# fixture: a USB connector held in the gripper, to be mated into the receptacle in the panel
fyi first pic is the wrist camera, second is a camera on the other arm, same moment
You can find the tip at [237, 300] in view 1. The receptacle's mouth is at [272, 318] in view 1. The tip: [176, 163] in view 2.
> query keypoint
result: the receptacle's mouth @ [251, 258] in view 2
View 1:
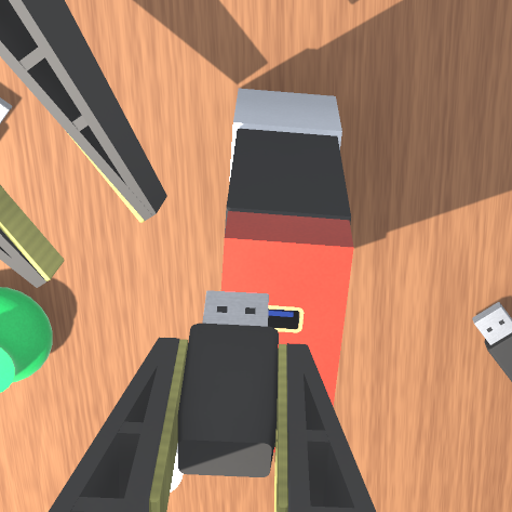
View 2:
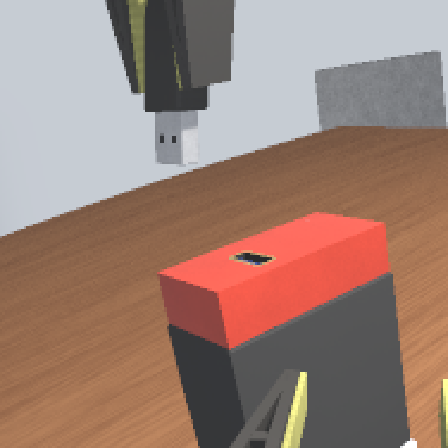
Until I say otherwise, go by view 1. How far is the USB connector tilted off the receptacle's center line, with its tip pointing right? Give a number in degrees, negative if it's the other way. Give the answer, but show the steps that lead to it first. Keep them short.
Tip at [237, 300]
30 mm back along its center line: [228, 414]
If it were straight, that would be at [229, 391]
The difference has a component of 0.3 px left
At about 6.09 px/mm, that's 0.3 / 6.09 = 0.0 mm
Its rear end leans asin(0.0 / 30) = 0° that way
So: 0

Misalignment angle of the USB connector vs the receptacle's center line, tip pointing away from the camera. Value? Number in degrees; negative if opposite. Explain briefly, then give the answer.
Tip at [237, 300]
30 mm back along its center line: [228, 414]
If it were straight, that would be at [229, 391]
The difference has a component of 23.6 px farther from the camera
At about 5.02 px/mm, that's 23.6 / 5.02 = 4.7 mm
Its rear end leans asin(4.7 / 30) = 9° that way, so its tip points closer to the camera
So: -9

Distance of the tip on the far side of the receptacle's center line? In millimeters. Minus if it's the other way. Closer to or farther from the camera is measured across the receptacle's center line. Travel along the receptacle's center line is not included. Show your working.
View 1: tip at [237, 300], receptacle at [272, 318]
View 2: tip at [176, 163], receptacle at [251, 258]
Let g be the gap along the axis, d the offset away from view 1's camera, and s the offset to the right in view 1
s ≈ -7.6 mm
In view 1 it looks -3.3 mm out along the axis: 0.51 g + 0.86 d + 0.03 s = -3.3
In view 2 it looks 24.1 mm out along the axis: 0.95 g + 0.18 d + 0.24 s = 24.1
Solving: g = 31.5 mm, d = -22.3 mm
So: -22.3

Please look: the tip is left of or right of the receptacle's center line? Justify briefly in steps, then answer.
Tip at [237, 300], receptacle at [272, 318]
Gap along the axis ≈ 31.4 mm
Pushed straight in, it lands at [243, 231]
Its miss has a component of 33.2 px left
Scale that way ≈ 4.34 px/mm
Offset = 33.2 / 4.34 = 7.6 mm
So: Left
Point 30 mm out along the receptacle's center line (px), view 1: [271, 393]
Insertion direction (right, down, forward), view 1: [-0.01, -0.42, 0.91]
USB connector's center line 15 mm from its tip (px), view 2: [175, 97]
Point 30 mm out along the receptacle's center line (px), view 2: [234, 147]
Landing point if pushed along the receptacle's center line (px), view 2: [201, 292]

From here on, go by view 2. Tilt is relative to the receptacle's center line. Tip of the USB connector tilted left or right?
Left

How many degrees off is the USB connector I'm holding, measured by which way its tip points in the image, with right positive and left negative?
-8°
